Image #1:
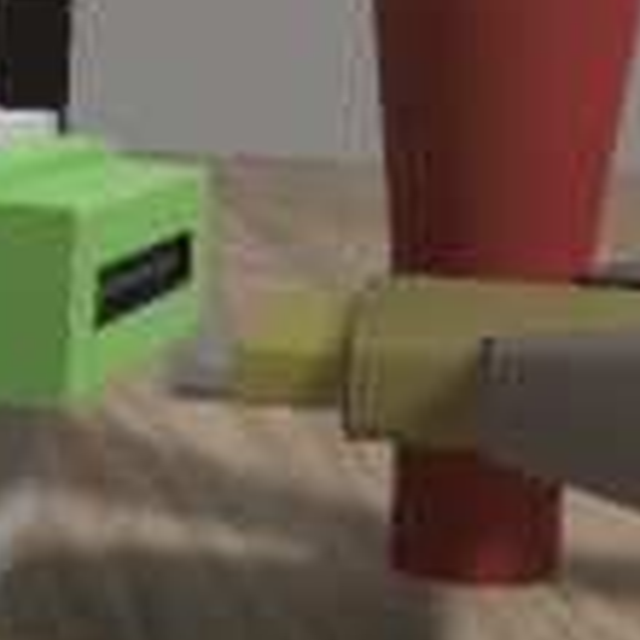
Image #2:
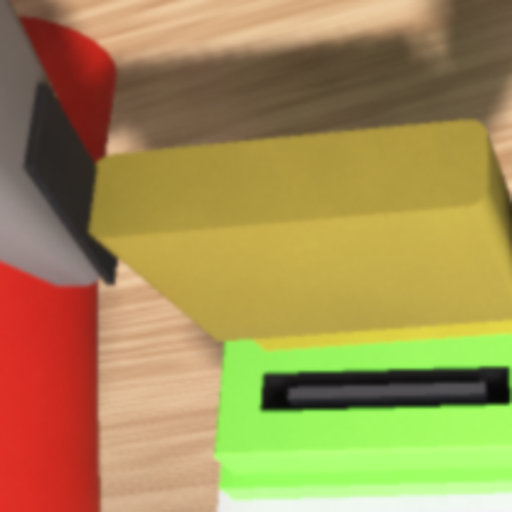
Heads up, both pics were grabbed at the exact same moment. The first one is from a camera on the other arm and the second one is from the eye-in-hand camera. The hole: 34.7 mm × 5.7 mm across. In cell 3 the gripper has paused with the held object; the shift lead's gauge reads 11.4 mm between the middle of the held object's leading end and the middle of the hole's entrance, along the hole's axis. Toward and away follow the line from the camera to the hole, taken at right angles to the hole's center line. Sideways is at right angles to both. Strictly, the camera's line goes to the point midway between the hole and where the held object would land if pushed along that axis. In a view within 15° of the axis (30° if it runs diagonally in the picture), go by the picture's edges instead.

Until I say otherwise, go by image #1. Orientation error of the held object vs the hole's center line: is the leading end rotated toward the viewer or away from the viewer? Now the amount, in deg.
Toward, 7 degrees
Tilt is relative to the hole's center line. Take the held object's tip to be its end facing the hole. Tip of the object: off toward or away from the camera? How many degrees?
Toward, 7°
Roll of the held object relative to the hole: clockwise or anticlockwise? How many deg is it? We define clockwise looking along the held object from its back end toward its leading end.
0 degrees
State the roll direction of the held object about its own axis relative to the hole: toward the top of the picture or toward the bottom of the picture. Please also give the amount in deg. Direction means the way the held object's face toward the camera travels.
0 degrees
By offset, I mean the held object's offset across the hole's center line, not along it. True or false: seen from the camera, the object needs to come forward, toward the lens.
False
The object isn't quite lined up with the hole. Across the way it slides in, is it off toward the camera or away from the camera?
toward
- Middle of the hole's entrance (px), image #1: (147, 275)
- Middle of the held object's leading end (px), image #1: (253, 342)
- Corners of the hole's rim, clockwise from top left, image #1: (97, 268), (193, 227), (190, 282), (93, 332)
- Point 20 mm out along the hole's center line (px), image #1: (349, 293)
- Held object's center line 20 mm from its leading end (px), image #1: (464, 356)
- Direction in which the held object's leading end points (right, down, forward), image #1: [-0.99, -0.05, 0.09]
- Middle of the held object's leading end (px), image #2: (391, 323)
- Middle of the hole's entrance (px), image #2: (386, 388)
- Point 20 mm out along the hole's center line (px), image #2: (362, 339)
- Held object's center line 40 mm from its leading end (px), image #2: (288, 184)
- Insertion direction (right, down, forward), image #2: [0.03, 0.38, 0.92]
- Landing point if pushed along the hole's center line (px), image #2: (402, 352)
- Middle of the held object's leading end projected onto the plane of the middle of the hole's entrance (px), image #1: (138, 332)
